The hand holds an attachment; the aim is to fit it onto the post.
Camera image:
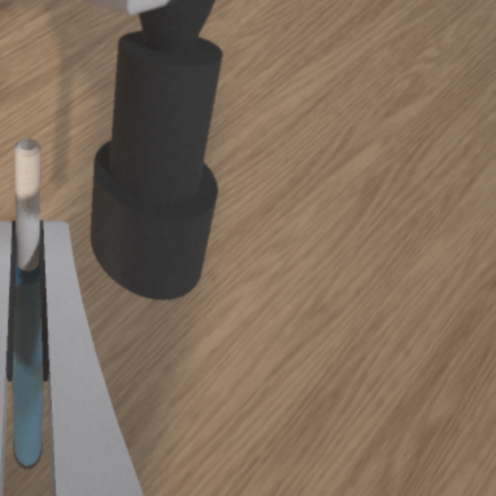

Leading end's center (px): (143, 244)
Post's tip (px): (27, 144)
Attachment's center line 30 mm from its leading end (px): (169, 36)
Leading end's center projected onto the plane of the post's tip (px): (140, 263)
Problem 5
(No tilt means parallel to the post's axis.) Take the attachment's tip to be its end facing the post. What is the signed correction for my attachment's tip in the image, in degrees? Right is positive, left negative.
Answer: -2°
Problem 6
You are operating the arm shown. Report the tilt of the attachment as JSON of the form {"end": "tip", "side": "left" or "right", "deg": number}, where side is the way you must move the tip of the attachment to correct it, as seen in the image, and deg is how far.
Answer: {"end": "tip", "side": "left", "deg": 2}
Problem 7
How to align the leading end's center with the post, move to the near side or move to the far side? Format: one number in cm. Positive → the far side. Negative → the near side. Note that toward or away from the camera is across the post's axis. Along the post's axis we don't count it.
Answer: 2.12
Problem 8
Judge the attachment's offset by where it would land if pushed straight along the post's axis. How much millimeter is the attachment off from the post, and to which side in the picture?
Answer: 19.7 mm to the right
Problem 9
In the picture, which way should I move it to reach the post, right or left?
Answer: left
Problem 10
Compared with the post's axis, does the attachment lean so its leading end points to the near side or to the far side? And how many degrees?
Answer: Near side, 3°
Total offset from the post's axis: 2.89 cm
